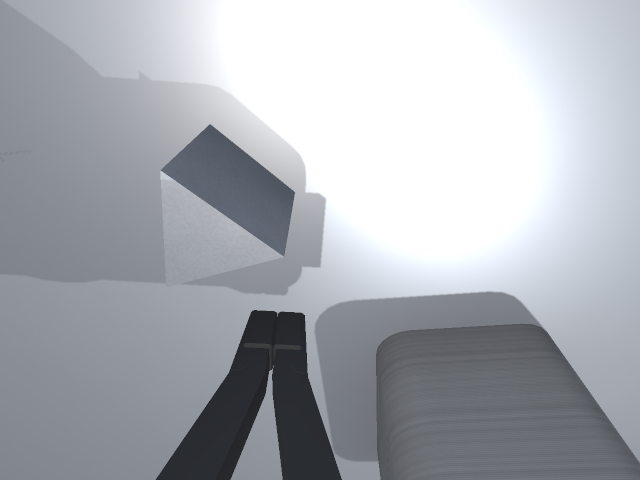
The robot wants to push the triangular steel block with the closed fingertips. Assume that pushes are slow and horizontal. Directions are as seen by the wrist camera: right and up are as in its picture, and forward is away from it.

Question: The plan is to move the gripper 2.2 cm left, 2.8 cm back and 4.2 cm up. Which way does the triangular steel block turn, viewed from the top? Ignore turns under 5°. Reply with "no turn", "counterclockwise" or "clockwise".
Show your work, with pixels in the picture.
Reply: The push goes from [278, 323] to [185, 193].
In the picture, it goes mostly up.
The center of mass is at [224, 206].
The push's line passes left of the center of mass.
Pushing up, left of the center of mass, turns it clockwise.
Answer: clockwise

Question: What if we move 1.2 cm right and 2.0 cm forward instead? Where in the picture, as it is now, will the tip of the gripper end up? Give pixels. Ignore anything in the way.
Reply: [314, 311]

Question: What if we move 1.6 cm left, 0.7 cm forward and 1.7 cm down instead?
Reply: [238, 366]

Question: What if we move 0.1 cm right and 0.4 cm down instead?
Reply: [280, 333]

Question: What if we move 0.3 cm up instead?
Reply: [278, 314]

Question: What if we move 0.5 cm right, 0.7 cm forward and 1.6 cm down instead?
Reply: [292, 361]

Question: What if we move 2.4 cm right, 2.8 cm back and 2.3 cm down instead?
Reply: [355, 433]
